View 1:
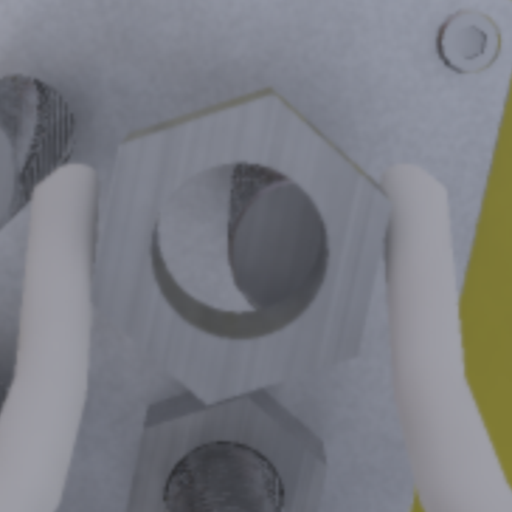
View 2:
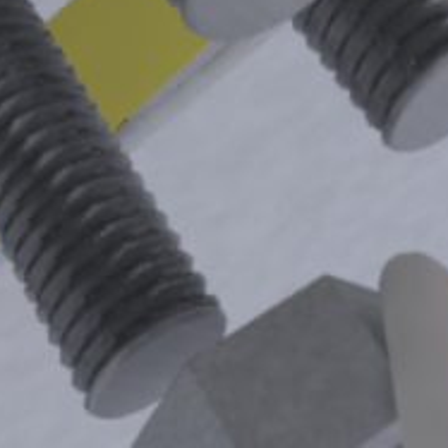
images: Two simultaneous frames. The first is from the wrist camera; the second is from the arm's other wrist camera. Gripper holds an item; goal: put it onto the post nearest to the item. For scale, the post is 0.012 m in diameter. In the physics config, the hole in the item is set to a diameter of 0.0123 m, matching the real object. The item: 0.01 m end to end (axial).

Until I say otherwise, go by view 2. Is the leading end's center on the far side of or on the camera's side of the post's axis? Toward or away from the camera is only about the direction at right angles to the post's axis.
camera's side

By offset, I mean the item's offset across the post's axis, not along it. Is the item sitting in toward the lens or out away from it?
in

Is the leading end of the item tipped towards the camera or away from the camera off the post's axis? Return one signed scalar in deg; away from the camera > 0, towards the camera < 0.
0

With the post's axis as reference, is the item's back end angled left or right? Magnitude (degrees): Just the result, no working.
0 degrees
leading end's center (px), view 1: [239, 231]
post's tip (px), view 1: [302, 251]
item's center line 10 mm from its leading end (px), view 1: [239, 251]
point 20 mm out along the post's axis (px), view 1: [313, 297]
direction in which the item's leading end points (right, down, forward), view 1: [0.00, -0.15, 0.99]
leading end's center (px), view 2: [255, 372]
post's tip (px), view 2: [161, 368]
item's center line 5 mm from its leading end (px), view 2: [294, 436]
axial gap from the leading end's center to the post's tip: 4.4 mm
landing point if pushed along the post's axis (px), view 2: [222, 320]
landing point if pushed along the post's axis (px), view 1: [239, 223]
